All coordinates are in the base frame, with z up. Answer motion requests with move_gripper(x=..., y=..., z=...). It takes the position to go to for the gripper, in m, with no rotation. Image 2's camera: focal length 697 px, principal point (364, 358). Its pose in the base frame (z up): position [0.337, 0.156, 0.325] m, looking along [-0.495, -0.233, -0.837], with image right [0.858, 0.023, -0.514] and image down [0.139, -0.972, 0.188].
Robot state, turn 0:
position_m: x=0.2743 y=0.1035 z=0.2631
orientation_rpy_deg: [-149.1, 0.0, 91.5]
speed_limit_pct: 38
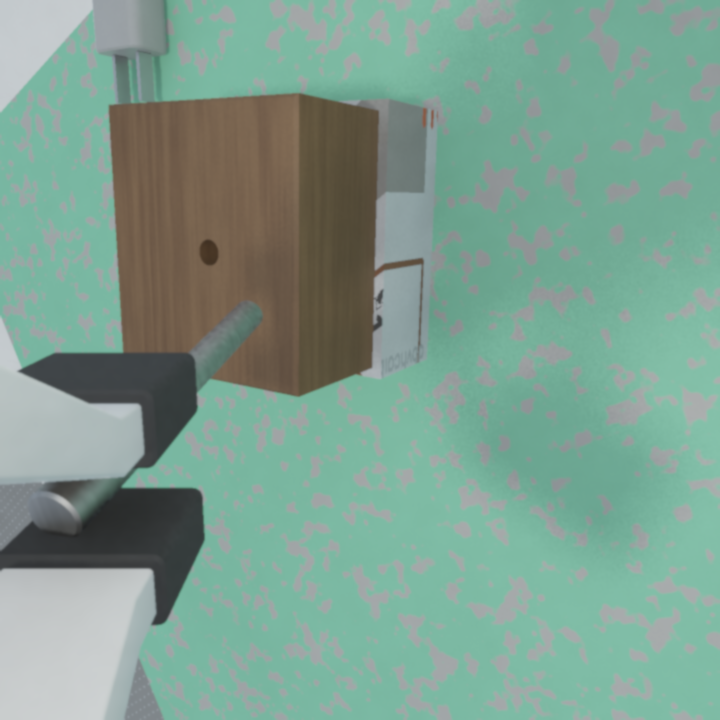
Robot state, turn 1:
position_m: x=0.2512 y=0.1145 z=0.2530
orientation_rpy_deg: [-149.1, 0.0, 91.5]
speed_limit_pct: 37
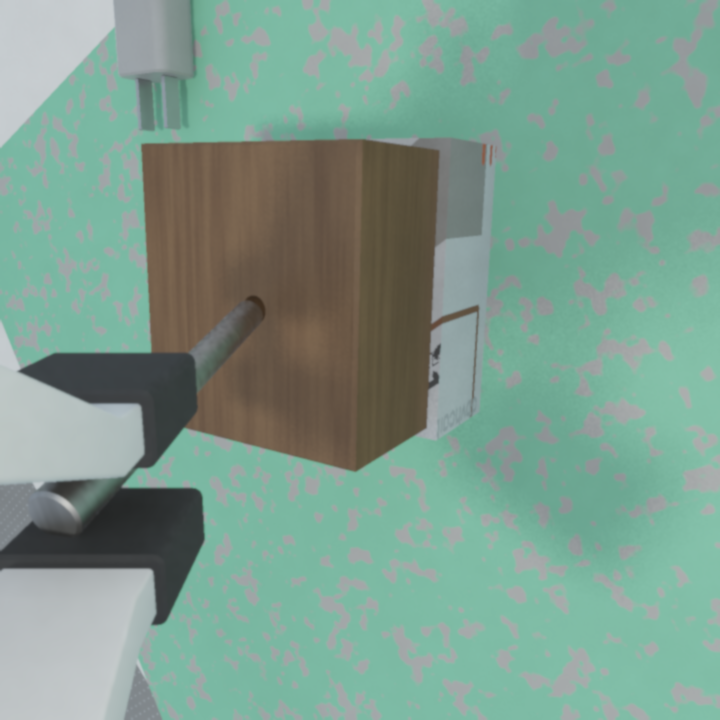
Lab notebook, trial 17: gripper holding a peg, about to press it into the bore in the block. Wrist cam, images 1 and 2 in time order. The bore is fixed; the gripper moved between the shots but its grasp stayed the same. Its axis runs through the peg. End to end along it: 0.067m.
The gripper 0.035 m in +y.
move_gripper(x=0.2512, y=0.1495, z=0.2530)
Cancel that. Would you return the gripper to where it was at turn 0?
move_gripper(x=0.2743, y=0.1035, z=0.2631)
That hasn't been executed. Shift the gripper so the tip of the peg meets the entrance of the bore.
move_gripper(x=0.2468, y=0.1141, z=0.2460)
